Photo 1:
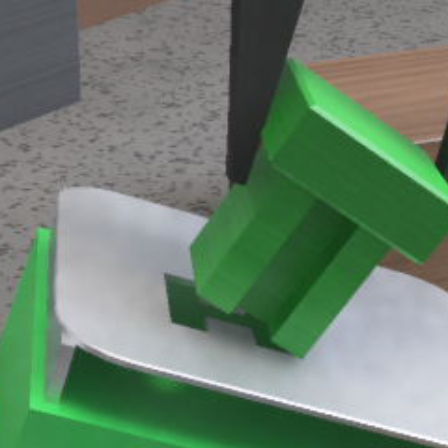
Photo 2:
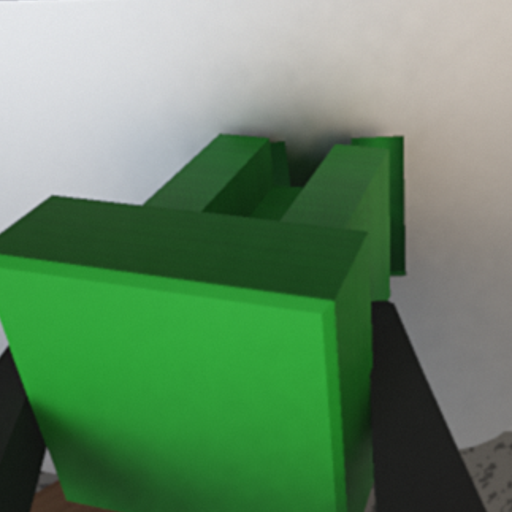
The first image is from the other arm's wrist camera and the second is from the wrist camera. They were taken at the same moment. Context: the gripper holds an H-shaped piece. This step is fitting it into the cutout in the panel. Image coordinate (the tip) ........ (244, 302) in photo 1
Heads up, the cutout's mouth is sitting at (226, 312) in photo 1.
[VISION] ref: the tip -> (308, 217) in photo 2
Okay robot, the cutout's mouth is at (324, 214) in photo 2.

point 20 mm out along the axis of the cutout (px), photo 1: (255, 235)
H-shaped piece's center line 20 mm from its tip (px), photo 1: (295, 233)
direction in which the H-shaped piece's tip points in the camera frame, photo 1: [-0.56, 0.72, 0.41]
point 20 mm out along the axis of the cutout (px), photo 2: (321, 277)
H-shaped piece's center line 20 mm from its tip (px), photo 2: (264, 283)
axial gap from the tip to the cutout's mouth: 4.5 mm
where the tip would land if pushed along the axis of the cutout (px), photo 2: (309, 205)
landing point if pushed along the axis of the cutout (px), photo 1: (237, 318)

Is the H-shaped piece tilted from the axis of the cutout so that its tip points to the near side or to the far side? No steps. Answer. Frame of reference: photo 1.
near side

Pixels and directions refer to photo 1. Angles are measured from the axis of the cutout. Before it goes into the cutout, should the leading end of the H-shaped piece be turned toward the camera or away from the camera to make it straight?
away

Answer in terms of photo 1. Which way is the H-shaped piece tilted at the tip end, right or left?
Left

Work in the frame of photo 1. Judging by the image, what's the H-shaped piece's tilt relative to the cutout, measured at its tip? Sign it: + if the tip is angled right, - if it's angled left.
-16.3°

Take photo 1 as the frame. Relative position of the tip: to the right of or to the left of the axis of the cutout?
right

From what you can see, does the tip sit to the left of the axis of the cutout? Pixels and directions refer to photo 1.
no

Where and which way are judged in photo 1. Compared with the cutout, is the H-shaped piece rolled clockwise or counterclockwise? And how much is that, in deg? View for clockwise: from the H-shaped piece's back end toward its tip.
1.0 deg clockwise

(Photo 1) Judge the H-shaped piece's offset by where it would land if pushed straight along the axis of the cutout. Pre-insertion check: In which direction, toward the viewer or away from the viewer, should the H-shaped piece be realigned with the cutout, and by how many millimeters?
Away from the viewer, 1.3 mm

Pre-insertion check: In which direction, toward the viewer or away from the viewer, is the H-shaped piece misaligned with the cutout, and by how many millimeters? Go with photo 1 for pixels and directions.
Toward the viewer, 1.3 mm
